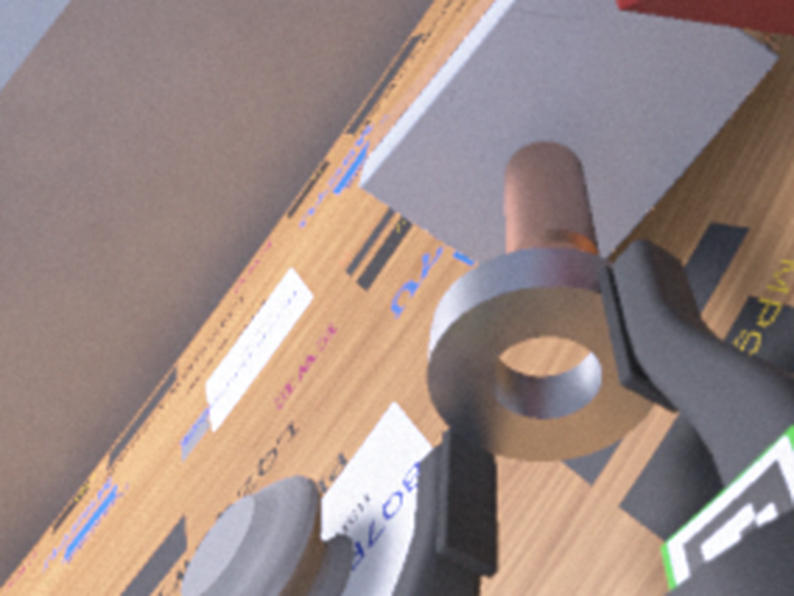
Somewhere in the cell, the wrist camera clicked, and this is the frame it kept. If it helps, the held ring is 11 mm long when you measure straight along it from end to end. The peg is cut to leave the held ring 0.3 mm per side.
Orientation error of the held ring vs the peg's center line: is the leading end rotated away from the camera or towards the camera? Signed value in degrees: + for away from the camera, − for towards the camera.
-2
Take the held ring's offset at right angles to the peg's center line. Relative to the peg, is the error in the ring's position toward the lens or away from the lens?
Away from the lens
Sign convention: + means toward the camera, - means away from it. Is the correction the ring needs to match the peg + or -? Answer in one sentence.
The correction is +.
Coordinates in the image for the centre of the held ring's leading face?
[544, 336]
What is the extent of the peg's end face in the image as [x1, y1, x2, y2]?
[517, 241, 593, 304]
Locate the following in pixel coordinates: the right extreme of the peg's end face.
[593, 269]
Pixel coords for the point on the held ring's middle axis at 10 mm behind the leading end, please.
[545, 375]
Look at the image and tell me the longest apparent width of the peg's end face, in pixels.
76 px
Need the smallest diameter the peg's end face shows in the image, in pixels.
62 px
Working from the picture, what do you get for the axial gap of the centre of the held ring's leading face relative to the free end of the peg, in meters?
0.0132 m
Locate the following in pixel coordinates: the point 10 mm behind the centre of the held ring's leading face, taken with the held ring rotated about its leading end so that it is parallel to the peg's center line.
[547, 373]
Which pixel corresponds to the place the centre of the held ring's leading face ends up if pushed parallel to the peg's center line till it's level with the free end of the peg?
[540, 292]
